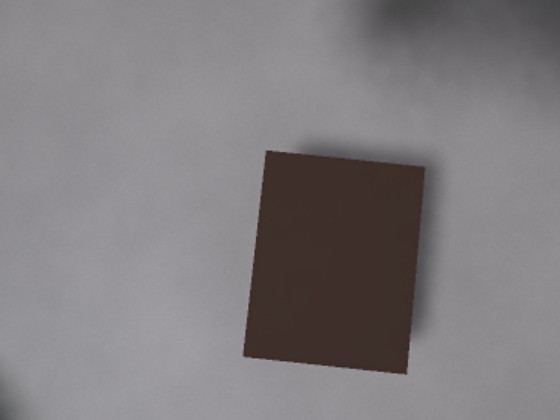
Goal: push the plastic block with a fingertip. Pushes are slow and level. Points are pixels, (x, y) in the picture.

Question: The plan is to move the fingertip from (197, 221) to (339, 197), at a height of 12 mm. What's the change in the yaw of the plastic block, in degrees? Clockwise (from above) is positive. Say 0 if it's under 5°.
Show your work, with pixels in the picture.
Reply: In the picture, it goes mostly right.
The center of mass is at (331, 262).
The push's line passes above the center of mass.
Pushing right, above the center of mass, turns it clockwise.
Answer: 39
